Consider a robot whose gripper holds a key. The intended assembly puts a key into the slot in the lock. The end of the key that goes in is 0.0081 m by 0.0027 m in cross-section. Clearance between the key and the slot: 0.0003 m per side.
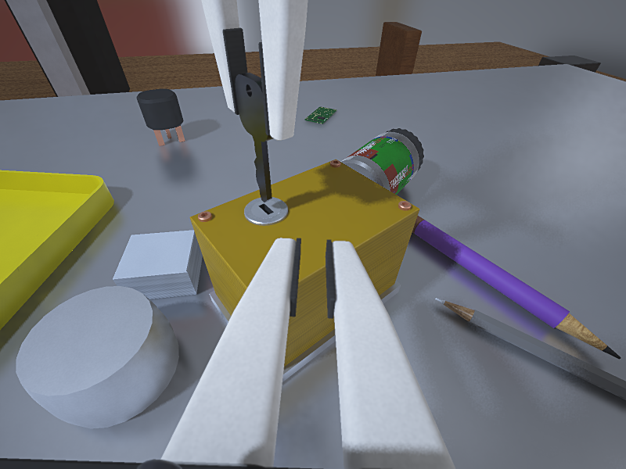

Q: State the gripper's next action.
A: It's lined up and straight, so slide it straight in.
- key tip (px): [265, 200]
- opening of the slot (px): [266, 209]
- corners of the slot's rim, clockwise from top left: [258, 205], [264, 203], [274, 212], [268, 214]
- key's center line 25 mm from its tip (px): [260, 151]
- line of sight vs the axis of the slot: 53 degrees
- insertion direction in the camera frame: [-0.02, 0.72, 0.69]
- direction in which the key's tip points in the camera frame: [-0.02, 0.72, 0.69]
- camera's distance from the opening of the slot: 14.7 cm
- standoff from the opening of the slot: 5.0 mm
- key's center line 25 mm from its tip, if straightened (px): [260, 151]
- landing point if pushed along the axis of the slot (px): [266, 208]
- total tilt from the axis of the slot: 0 degrees
